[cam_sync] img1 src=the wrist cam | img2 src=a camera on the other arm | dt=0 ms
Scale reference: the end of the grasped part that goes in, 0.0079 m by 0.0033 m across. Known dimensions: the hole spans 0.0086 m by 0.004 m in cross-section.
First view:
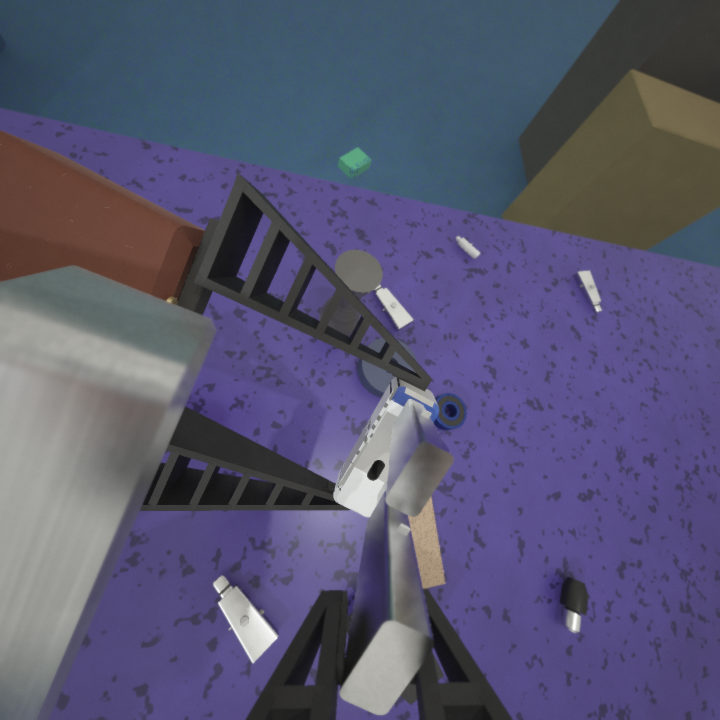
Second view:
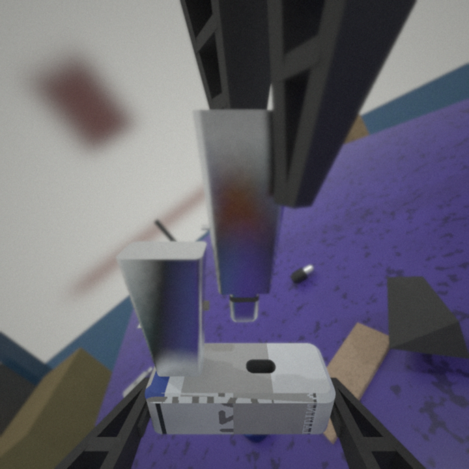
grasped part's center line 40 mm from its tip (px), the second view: (245, 168)
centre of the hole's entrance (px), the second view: (260, 366)
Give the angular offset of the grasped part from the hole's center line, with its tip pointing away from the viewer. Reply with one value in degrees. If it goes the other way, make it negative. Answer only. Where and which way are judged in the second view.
0
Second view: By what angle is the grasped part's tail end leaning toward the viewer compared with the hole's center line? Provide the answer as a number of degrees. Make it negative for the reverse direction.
0
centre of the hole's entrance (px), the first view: (375, 470)
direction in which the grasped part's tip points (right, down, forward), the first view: [0.05, -0.20, 0.98]
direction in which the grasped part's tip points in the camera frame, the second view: [0.00, 0.93, 0.38]
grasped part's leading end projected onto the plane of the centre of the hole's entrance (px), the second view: (243, 362)
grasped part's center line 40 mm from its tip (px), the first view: (385, 611)
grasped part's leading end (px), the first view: (385, 489)
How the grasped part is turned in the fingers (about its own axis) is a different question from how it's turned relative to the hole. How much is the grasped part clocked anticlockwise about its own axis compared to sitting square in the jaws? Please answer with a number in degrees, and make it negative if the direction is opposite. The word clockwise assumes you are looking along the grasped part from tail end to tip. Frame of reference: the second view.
-28
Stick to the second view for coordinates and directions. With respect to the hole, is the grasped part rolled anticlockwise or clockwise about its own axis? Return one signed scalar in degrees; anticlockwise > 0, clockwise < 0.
1
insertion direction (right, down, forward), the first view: [0.05, -0.20, 0.98]
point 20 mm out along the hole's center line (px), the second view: (263, 314)
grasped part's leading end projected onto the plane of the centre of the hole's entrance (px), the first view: (385, 460)
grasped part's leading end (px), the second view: (243, 318)
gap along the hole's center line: 17.5 mm
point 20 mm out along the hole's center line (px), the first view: (373, 505)
